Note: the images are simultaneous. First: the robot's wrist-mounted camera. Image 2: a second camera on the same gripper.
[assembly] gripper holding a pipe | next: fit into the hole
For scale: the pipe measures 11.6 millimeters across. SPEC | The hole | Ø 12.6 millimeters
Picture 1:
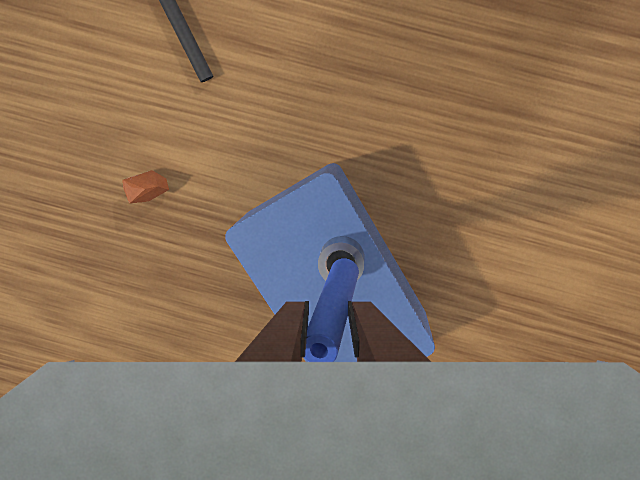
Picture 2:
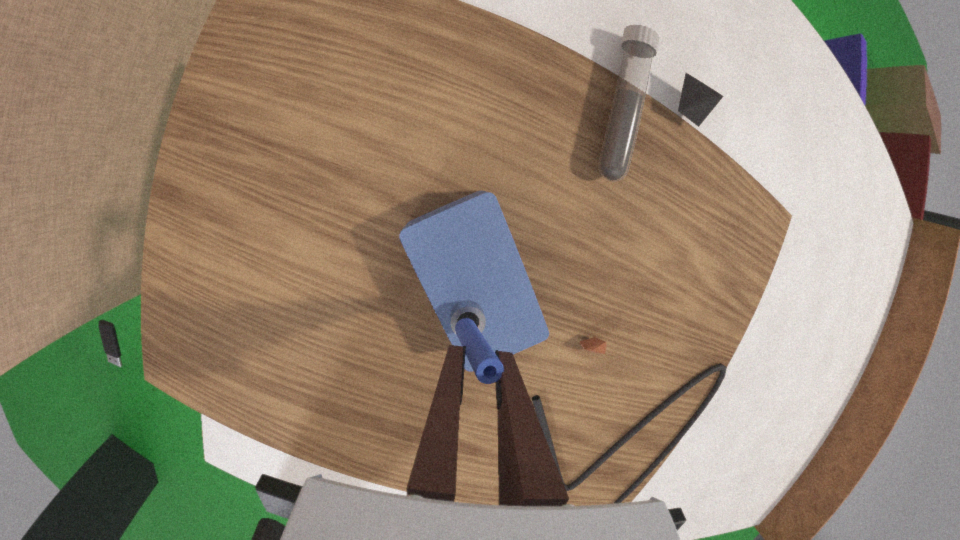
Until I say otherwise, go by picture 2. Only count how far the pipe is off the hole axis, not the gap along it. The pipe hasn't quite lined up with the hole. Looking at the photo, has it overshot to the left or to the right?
It has overshot to the left.
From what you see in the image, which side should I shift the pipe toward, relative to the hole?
The right
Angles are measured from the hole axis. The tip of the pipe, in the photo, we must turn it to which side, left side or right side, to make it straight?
right
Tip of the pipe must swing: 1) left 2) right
2
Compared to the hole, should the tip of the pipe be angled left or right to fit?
Right.
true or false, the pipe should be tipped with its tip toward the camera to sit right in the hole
true
